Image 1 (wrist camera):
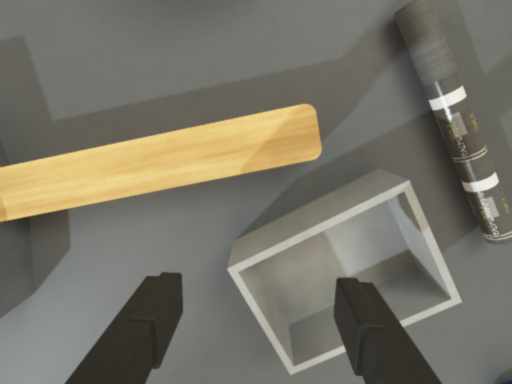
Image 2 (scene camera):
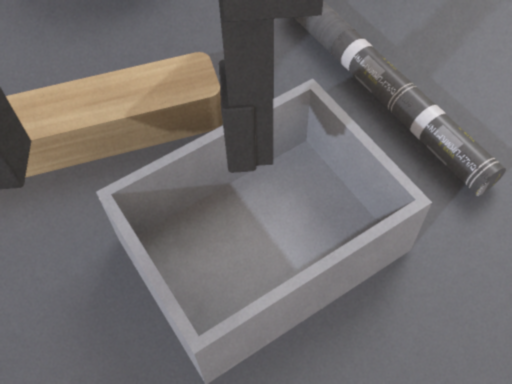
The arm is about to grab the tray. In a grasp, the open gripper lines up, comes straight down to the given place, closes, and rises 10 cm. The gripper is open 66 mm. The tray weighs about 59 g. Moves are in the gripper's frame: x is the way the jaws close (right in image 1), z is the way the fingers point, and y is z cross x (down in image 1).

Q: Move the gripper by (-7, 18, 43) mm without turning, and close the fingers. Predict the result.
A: It's held firmly, and lifts cleanly.
